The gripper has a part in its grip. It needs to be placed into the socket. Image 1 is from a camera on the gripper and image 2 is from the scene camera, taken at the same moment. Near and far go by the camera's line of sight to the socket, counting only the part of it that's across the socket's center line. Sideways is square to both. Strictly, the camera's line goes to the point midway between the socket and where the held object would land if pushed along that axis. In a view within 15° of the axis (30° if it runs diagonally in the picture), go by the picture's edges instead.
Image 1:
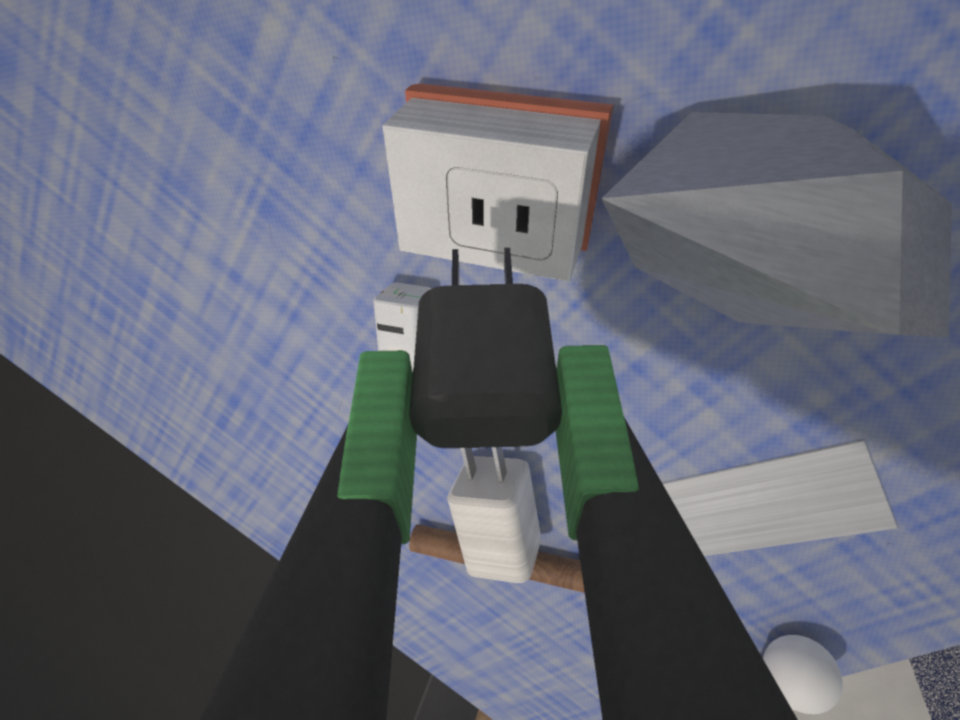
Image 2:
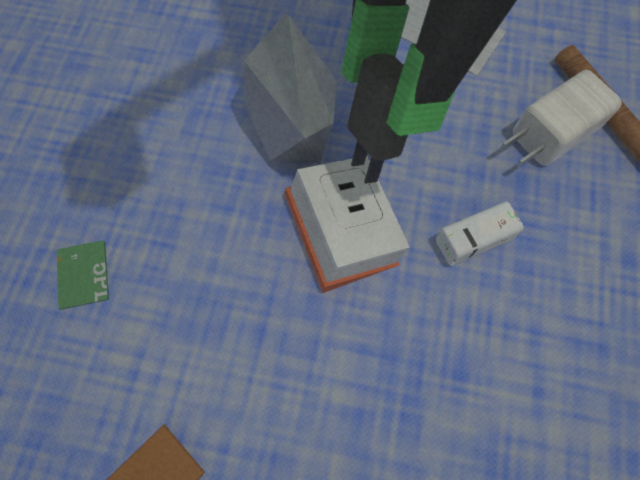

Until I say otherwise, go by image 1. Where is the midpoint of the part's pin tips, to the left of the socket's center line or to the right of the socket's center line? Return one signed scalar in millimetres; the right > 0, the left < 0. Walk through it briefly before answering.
Tip at [481, 257], socket at [500, 215]
Gap along the axis ≈ 19.3 mm
Pushed straight in, it lands at [503, 217]
Its miss has a component of 3.6 px to the right
Scale that way ≈ 3.68 px/mm
Offset = 3.6 / 3.68 = 1.0 mm
Answer: 1.0
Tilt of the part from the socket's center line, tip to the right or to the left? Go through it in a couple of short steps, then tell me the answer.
Tip at [481, 257]
50 mm back along its center line: [486, 426]
If it were straight, that would be at [400, 406]
The difference has a component of 84.4 px to the right
At about 5.27 px/mm, that's 84.4 / 5.27 = 16.0 mm
Its back end leans asin(16.0 / 50) = 19° that way, so its tip points to the left
Answer: Left
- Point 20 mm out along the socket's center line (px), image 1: [477, 256]
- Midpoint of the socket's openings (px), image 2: [351, 197]
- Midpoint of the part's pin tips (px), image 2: [363, 173]
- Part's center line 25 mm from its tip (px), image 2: [377, 126]
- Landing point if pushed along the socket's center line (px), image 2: [351, 195]
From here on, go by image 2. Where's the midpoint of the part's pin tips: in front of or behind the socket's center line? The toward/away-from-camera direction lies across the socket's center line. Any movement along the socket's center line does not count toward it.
Behind
